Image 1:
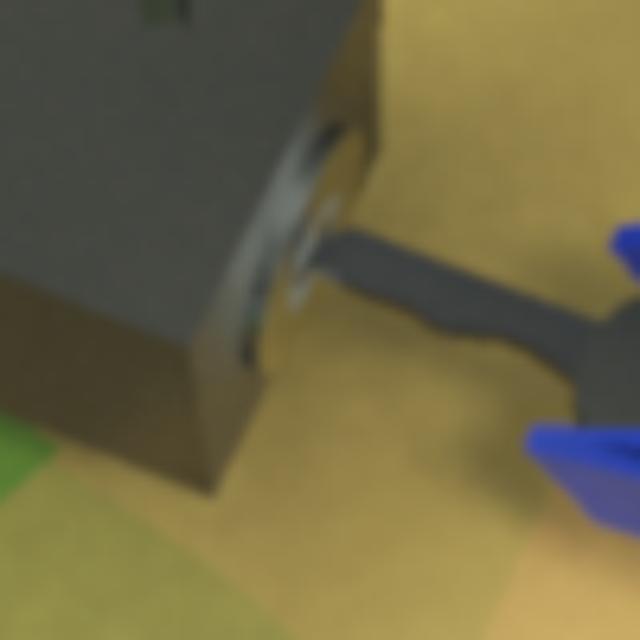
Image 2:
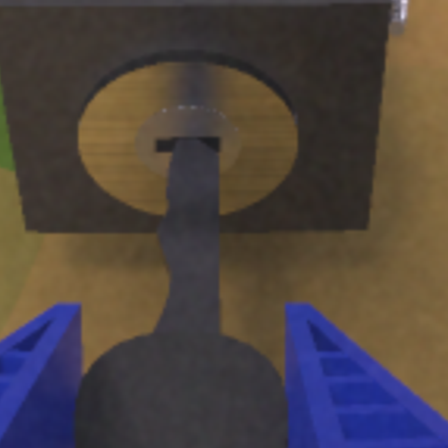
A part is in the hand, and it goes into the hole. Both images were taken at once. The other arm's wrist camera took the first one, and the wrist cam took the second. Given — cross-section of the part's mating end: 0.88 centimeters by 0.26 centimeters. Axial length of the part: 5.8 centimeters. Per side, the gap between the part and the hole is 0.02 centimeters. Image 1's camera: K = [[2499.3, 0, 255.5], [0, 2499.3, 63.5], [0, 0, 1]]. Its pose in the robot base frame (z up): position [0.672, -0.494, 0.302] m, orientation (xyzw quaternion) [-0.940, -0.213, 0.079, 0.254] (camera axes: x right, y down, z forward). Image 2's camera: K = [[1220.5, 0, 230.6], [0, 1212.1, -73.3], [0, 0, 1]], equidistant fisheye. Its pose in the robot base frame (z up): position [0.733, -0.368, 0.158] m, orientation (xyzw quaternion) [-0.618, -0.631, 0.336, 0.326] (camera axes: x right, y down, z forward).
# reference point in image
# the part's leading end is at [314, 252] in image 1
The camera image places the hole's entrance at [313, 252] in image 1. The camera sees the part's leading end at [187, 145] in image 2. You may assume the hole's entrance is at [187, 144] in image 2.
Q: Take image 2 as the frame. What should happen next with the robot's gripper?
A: It's lined up and straight, so slide it straight in.
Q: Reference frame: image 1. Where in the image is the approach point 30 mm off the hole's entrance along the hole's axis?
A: [552, 343]
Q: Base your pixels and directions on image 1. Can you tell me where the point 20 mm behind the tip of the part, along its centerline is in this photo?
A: [472, 313]
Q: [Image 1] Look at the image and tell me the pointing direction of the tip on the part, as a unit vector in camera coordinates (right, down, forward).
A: [-0.91, -0.34, 0.24]
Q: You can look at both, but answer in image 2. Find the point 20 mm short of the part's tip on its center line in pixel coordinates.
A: [185, 253]
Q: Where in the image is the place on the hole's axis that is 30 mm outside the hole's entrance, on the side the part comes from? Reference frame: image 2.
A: [184, 313]
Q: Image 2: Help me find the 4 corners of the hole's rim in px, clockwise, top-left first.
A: [154, 137], [220, 137], [220, 151], [155, 152]
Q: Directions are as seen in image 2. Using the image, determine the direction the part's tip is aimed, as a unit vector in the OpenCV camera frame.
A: [-0.01, -0.56, 0.83]
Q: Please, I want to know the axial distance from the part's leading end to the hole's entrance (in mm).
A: 0
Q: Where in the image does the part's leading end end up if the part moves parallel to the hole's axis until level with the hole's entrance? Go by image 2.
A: [187, 144]
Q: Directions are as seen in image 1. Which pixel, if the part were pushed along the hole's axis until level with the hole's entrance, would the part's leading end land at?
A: [313, 252]
